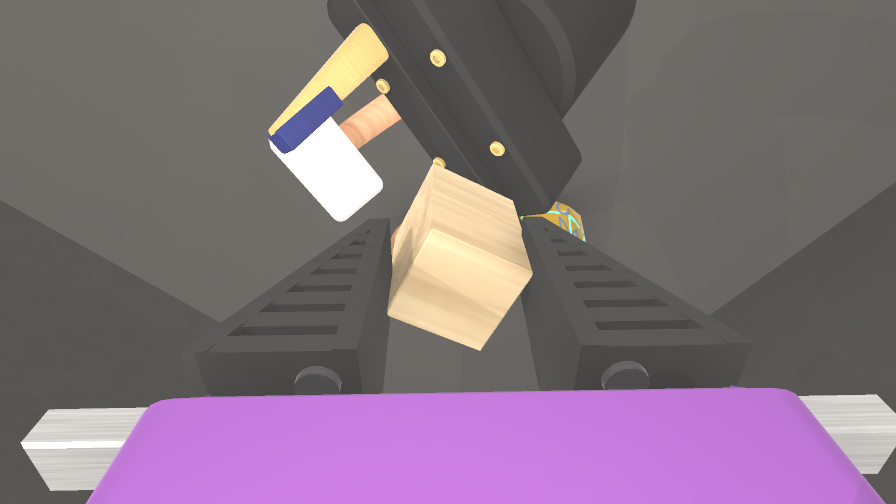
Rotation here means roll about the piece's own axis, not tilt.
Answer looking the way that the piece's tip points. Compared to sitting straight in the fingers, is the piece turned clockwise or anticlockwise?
clockwise

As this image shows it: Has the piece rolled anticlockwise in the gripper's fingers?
no

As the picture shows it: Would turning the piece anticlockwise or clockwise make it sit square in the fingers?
anticlockwise
